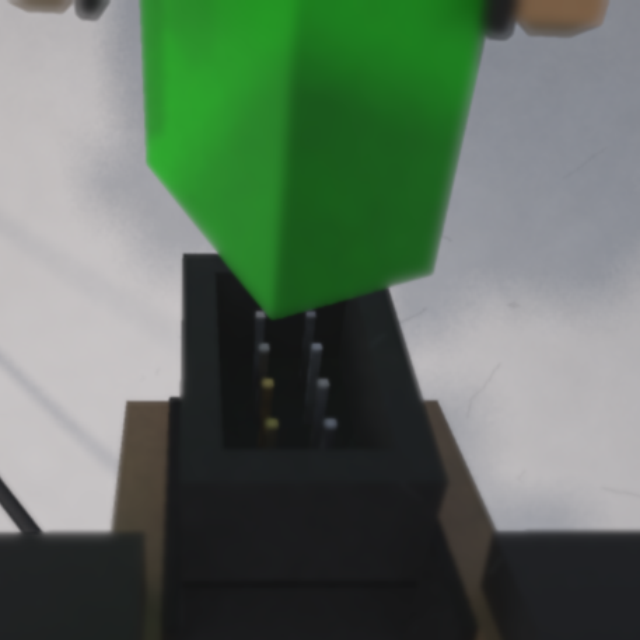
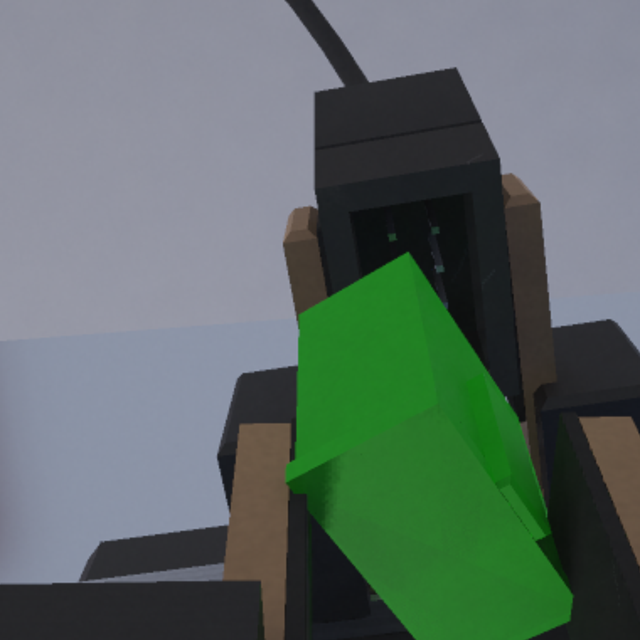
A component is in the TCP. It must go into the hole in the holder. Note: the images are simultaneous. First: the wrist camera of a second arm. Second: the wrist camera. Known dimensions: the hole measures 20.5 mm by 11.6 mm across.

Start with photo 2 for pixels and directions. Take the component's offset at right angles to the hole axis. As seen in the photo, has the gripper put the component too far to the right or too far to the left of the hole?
It has put it too far to the left.
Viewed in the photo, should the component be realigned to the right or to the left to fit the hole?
Right
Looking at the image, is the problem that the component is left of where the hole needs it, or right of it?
It's left of it.
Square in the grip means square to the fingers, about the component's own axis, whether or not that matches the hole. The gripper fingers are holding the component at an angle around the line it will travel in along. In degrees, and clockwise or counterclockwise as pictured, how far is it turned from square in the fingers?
31.6 degrees, counterclockwise
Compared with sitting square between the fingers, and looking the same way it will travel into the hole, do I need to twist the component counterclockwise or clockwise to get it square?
clockwise
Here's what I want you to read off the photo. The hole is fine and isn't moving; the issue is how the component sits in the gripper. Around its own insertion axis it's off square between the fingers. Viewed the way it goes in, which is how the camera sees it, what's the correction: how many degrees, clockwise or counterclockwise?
31.6 degrees clockwise
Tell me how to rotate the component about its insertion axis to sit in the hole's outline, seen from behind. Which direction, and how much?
Clockwise, 23.2 degrees
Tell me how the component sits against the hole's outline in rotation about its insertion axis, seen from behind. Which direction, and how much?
Counterclockwise, 23.2 degrees
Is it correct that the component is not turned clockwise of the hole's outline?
Yes
